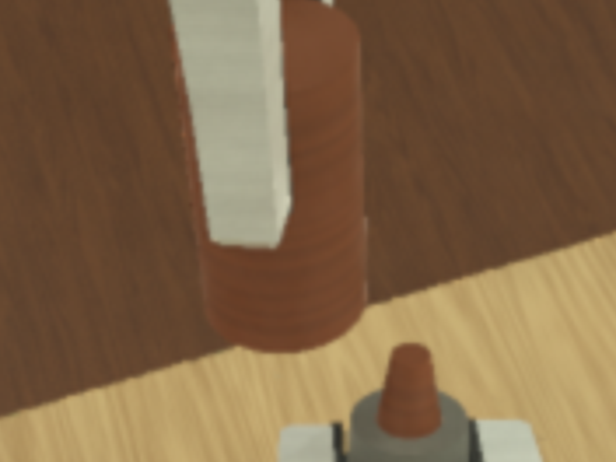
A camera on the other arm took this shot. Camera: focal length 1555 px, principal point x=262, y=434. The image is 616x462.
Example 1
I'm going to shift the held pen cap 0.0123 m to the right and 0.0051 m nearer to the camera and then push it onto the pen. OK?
No. Tilt the held pen cap's back end 8° further from the camera, pivoting on its leading end. Then make that move, and guide it straight on.
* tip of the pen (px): x=411, y=353
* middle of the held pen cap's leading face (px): x=285, y=301
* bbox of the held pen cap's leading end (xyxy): [205, 250, 366, 356]
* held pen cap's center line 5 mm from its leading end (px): x=282, y=262
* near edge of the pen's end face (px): x=411, y=365
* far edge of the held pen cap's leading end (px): x=287, y=250
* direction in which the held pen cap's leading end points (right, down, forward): [0.07, 0.70, 0.71]
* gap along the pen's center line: 0.0028 m
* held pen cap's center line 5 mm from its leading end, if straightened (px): x=284, y=257
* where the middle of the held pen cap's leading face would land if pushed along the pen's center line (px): x=286, y=325
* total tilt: 9°
